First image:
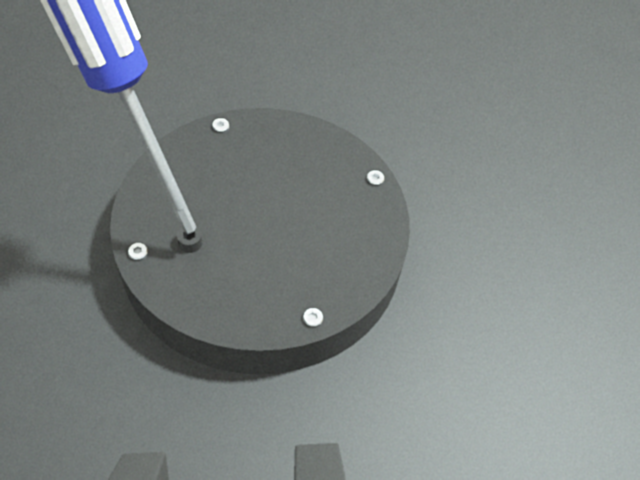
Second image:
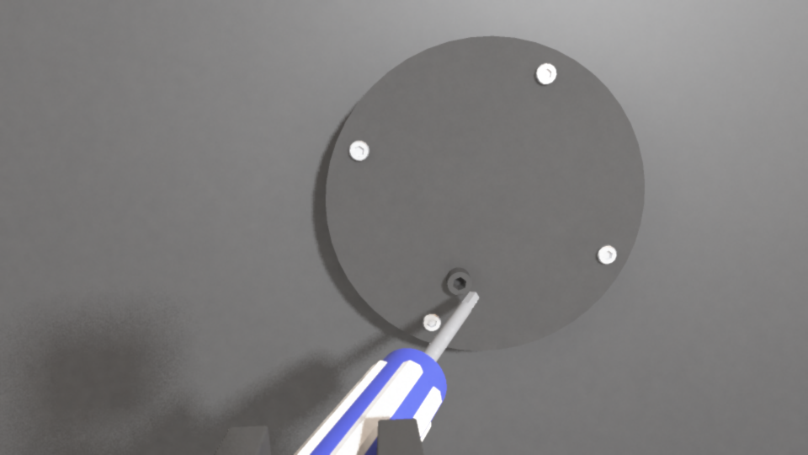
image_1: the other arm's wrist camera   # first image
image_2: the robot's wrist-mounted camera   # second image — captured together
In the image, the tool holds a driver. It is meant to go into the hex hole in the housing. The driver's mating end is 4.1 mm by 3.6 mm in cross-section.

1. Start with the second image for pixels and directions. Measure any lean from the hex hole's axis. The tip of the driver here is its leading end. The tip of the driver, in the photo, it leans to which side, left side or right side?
right

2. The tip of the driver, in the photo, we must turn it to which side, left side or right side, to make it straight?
left

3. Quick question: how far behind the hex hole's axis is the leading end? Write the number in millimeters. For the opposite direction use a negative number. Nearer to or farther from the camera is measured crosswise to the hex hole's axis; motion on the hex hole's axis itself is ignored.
2.7

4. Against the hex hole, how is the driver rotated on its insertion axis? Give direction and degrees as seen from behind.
Clockwise 19°

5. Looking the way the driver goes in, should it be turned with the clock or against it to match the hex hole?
Against it

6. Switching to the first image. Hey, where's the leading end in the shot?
(190, 229)

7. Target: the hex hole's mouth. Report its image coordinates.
(189, 234)

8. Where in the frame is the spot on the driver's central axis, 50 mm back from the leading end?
(128, 96)

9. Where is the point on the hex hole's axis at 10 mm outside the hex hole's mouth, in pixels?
(186, 217)

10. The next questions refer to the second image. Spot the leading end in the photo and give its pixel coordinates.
(473, 296)

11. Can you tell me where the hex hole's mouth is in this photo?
(459, 283)

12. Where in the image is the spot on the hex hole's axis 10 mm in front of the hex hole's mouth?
(463, 294)

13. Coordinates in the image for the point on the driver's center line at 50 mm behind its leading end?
(422, 367)

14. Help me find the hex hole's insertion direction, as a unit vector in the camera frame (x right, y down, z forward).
[-0.02, -0.25, 0.97]

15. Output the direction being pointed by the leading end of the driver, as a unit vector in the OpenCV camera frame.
[0.35, -0.26, 0.90]

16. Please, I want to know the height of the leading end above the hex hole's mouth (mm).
8.2 mm

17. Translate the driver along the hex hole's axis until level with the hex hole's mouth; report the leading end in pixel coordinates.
(470, 288)

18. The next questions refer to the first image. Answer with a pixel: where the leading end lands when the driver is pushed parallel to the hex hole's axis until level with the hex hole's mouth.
(192, 243)

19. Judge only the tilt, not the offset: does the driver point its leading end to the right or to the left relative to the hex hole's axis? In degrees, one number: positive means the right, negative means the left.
13

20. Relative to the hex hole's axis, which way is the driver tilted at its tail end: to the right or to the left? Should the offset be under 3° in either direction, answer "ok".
left
